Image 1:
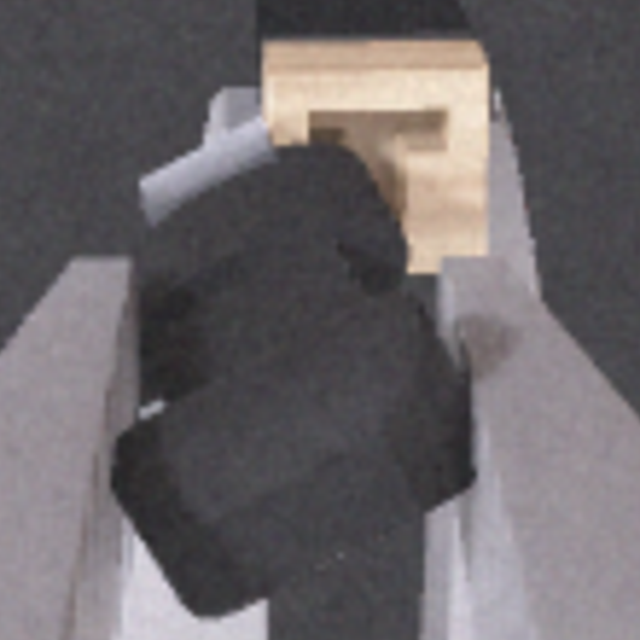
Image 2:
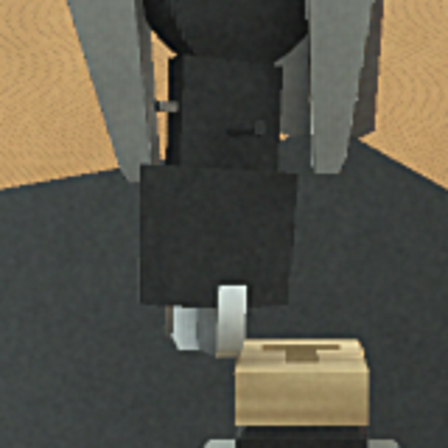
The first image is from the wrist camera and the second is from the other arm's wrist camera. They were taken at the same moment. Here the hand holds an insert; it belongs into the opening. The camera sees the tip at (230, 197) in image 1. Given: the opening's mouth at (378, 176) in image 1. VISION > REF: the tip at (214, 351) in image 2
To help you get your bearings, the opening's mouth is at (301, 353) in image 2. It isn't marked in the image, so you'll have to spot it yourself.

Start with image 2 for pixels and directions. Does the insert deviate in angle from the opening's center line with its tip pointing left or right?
Left
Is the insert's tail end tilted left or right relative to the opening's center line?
Right
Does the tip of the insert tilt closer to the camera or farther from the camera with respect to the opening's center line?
Closer
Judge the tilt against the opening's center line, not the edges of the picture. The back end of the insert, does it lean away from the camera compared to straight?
Yes
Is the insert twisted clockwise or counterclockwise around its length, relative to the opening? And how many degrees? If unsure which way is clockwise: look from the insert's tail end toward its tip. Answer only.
Counterclockwise, 27°
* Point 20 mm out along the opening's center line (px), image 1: (406, 283)
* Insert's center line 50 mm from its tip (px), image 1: (310, 491)
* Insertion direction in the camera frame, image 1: [-0.05, -0.34, 0.94]
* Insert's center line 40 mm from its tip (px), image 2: (227, 41)
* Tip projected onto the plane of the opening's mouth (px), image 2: (214, 355)
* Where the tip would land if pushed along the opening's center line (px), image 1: (230, 194)
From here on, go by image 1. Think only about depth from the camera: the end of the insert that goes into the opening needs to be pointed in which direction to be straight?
Toward the camera
